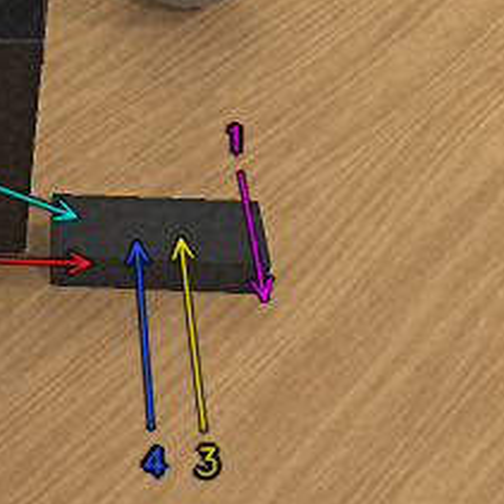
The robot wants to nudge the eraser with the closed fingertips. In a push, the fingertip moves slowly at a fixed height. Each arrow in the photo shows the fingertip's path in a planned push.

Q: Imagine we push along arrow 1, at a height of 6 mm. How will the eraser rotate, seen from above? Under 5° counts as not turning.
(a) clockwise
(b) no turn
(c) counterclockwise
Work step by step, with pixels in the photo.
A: The push goes from (240, 172) to (264, 298).
In the photo, it goes mostly down.
The center of mass is at (155, 242).
The push's line passes right of the center of mass.
Pushing down, right of the center of mass, turns it clockwise.
Answer: a
